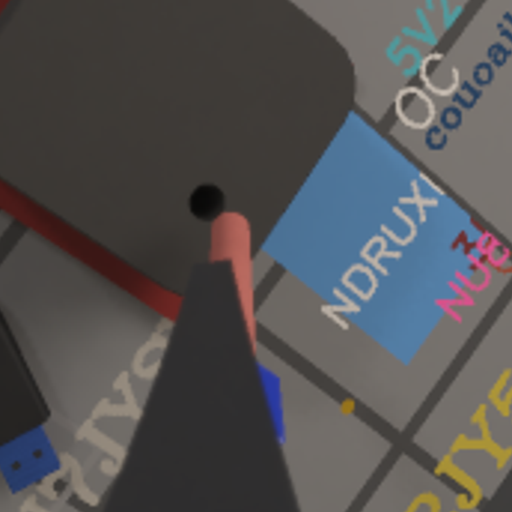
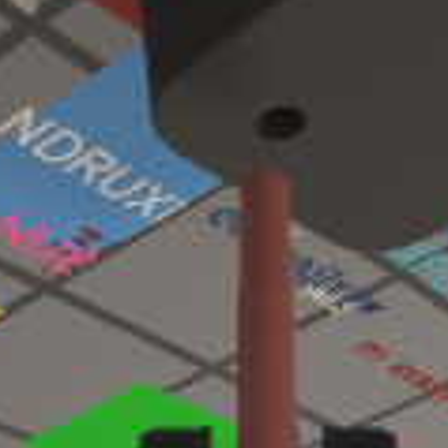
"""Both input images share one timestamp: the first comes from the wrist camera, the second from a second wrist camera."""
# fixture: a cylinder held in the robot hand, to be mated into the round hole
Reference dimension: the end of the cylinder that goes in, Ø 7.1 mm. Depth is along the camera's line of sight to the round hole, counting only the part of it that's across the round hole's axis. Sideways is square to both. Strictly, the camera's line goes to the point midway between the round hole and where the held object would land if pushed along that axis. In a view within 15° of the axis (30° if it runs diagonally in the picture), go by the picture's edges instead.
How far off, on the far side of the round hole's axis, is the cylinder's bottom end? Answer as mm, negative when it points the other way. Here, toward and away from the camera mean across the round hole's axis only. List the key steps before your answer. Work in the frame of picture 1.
Picture 1: tip at (230, 229), round hole at (207, 202)
Picture 2: tip at (264, 189), round hole at (281, 124)
Let g be the gap along the axis, d the offset away from picture 1's camera, and s the offset downward in picture 1
s ≈ 2.8 mm
In picture 1 it looks 6.0 mm out along the axis: 0.32 g + 0.95 d - 0.02 s = 6.0
In picture 2 it looks 8.7 mm out along the axis: 0.77 g + 0.45 d - 0.45 s = 8.7
Solving: g = 11.5 mm, d = 2.5 mm
Final answer: 2.5
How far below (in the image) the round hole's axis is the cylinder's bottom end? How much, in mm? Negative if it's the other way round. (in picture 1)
2.8
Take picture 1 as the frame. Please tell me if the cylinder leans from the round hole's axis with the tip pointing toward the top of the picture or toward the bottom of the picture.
Up
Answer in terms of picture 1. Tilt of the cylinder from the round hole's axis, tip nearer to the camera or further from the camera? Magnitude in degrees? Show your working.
Tip at (230, 229)
10 mm back along its center line: (230, 247)
If it were straight, that would be at (247, 237)
The difference has a component of 10.3 px nearer to the camera
At about 5.19 px/mm, that's 10.3 / 5.19 = 2.0 mm
Its tail end leans asin(2.0 / 10) = 12° that way, so its tip points further from the camera
Final answer: 12° further
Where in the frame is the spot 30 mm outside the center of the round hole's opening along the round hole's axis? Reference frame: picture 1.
(258, 224)
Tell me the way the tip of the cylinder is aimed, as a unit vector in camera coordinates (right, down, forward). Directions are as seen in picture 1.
[0.01, -0.28, 0.96]
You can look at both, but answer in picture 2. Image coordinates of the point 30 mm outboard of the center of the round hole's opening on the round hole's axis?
(308, 295)
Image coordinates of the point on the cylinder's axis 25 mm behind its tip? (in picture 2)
(265, 297)
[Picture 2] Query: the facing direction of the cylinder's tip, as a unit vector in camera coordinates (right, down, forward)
[0.00, -0.68, 0.73]
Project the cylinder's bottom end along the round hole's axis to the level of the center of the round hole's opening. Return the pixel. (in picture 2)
(255, 127)
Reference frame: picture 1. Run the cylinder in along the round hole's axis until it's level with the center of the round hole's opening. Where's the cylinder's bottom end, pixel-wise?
(212, 220)
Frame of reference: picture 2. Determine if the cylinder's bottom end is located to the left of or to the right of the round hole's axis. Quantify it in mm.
3.8 mm left
